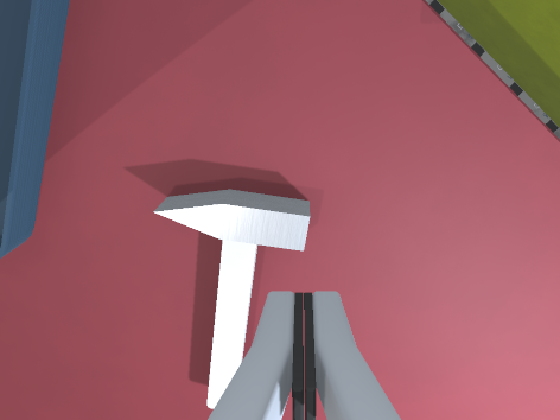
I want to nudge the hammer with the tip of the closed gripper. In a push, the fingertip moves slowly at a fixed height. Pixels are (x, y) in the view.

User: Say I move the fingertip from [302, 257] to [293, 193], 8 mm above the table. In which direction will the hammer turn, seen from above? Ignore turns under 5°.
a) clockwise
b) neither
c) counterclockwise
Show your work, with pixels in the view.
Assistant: In the view, it goes mostly up.
The center of mass is at [246, 228].
The push's line passes right of the center of mass.
Pushing up, right of the center of mass, turns it counterclockwise.
Answer: c
